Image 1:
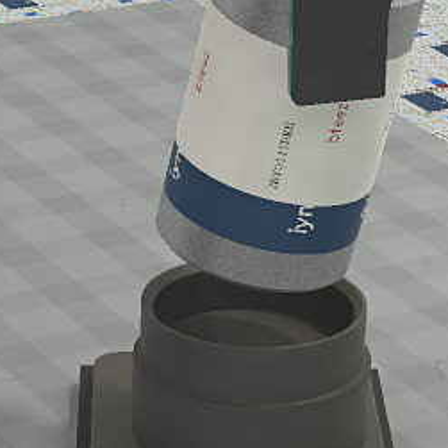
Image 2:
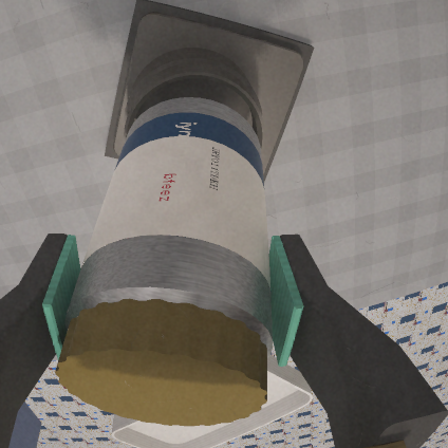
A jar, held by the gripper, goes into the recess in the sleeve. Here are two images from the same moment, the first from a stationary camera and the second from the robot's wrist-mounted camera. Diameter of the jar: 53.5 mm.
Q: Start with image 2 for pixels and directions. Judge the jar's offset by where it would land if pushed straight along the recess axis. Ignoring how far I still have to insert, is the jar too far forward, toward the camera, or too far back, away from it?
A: It's too far forward.

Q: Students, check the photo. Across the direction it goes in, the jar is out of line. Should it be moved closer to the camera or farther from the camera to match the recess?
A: Farther

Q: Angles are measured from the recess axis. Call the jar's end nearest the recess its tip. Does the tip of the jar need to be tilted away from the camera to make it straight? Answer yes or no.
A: yes

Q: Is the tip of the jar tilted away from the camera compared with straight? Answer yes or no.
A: no

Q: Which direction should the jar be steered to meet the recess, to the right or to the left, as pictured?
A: It should be steered to the right.

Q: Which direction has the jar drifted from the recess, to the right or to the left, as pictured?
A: It has drifted to the left.

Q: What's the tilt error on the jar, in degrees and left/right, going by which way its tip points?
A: 7° right

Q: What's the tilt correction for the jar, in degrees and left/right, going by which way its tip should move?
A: 7° left

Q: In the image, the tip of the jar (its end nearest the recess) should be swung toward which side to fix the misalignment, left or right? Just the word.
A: left
